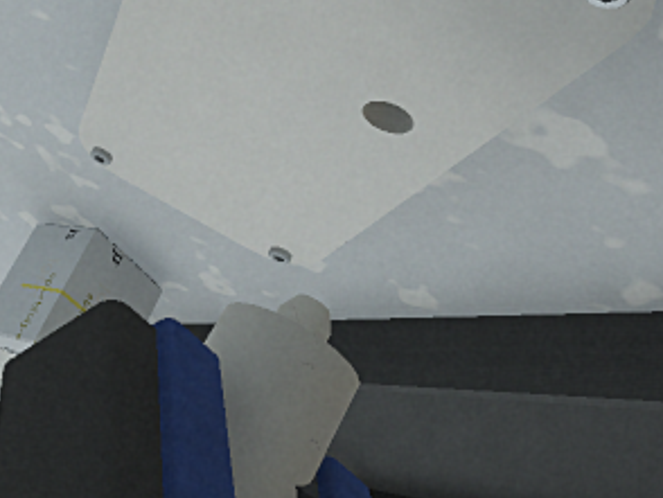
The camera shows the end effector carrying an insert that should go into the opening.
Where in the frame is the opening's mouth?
(387, 117)
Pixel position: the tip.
(312, 305)
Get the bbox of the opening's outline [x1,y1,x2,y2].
[362, 100, 413, 133]
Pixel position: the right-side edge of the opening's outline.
(413, 127)
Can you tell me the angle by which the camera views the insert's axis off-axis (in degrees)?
69
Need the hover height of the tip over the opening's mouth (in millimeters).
28.8
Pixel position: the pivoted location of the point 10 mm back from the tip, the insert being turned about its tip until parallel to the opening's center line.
(275, 396)
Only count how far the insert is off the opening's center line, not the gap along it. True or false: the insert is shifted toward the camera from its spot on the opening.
True
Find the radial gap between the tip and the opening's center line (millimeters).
7.1
